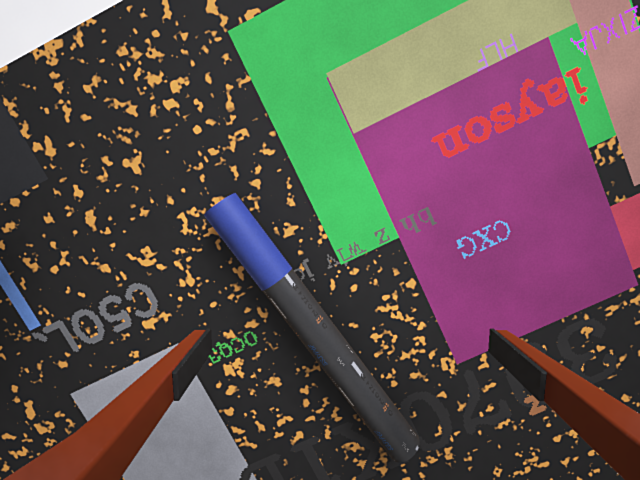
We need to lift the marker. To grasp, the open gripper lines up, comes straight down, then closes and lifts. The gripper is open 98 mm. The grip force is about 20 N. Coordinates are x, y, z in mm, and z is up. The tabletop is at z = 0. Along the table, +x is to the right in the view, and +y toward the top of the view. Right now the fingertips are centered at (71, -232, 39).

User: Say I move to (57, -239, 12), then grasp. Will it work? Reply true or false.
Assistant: false

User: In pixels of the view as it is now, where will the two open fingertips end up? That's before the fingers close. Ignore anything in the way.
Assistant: (199, 328) and (424, 328)

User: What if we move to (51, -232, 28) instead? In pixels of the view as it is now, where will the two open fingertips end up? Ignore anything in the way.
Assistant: (169, 327) and (423, 327)

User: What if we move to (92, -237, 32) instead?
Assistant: (275, 345) and (534, 345)
